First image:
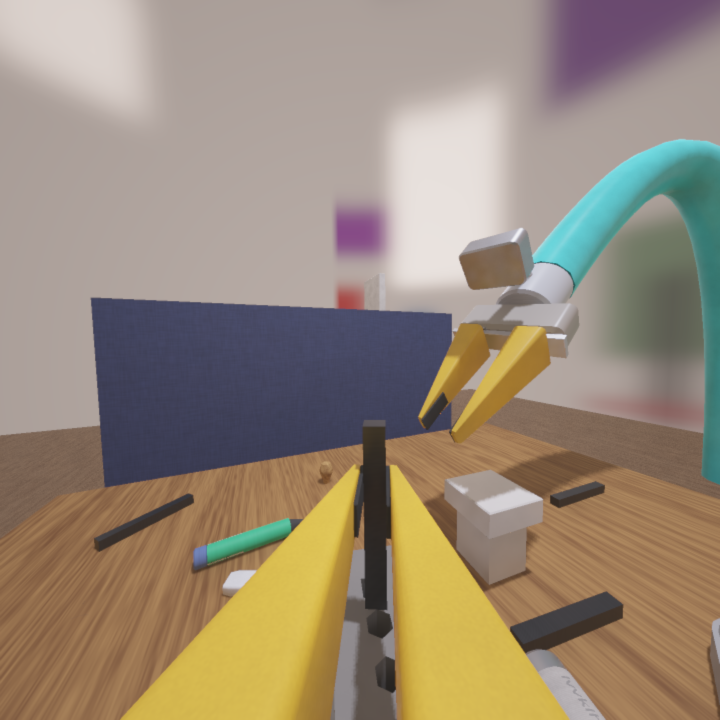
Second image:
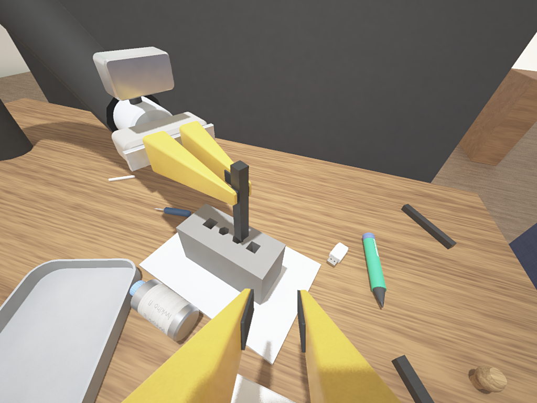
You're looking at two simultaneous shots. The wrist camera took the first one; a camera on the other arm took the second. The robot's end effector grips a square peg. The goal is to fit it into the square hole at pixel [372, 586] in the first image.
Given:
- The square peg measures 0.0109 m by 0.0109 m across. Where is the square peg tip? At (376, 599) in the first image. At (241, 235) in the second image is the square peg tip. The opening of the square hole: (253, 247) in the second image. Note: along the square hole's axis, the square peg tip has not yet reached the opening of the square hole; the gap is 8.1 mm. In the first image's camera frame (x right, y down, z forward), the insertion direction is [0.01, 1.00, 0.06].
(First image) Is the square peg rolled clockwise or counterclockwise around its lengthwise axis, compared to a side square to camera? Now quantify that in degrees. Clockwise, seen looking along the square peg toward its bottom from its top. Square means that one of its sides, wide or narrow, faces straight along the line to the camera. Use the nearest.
2° clockwise
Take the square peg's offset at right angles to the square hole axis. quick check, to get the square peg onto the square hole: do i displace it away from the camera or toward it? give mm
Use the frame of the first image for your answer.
away from the camera, 16 mm
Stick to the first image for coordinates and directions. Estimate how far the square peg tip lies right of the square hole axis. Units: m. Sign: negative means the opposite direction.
0.002
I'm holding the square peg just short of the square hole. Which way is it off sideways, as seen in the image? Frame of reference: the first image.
Right.
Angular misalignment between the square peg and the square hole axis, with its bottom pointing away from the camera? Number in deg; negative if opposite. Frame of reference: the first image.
0
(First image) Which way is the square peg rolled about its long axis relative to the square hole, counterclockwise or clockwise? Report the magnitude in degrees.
13° clockwise
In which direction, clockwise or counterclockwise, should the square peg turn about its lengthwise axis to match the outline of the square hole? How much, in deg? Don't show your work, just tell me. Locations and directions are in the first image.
13° counterclockwise
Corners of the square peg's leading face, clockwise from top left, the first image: (366, 588), (387, 589), (387, 610), (365, 609)
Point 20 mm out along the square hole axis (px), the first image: (371, 553)
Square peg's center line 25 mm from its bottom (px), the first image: (375, 552)
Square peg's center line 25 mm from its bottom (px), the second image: (241, 220)
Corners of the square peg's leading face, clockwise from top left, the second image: (234, 235), (242, 230), (248, 236), (241, 241)
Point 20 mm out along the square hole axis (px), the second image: (253, 235)
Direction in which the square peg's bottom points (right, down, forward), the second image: [-0.06, 0.73, 0.68]
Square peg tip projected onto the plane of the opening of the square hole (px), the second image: (241, 240)
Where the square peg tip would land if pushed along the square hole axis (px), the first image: (376, 614)
